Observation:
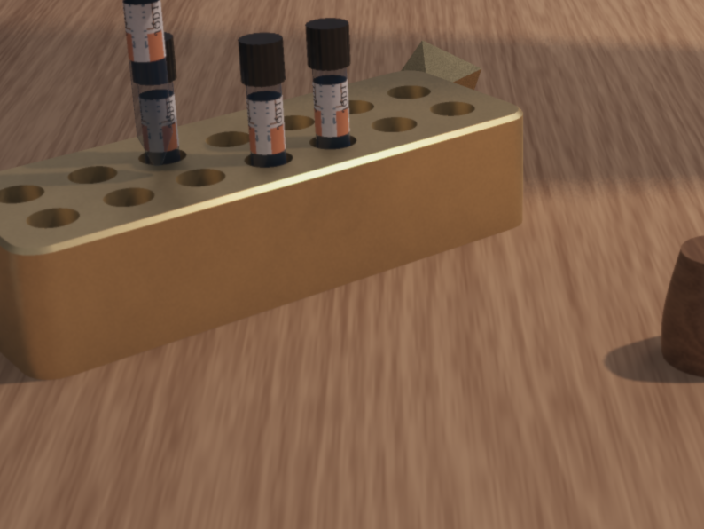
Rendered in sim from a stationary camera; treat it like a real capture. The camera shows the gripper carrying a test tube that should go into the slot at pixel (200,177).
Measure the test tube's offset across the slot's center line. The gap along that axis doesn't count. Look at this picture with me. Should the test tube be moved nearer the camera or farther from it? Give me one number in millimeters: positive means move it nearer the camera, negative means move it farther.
+4.8 mm

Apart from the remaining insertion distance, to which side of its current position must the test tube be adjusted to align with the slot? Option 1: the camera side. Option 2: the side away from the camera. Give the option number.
1

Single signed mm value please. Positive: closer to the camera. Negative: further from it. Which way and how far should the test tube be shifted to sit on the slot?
4.8

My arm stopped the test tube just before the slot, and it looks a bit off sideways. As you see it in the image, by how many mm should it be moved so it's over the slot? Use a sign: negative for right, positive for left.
-10.5 mm

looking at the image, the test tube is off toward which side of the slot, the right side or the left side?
the left side

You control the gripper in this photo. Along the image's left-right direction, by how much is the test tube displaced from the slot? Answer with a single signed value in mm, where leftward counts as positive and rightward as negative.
+10.5 mm
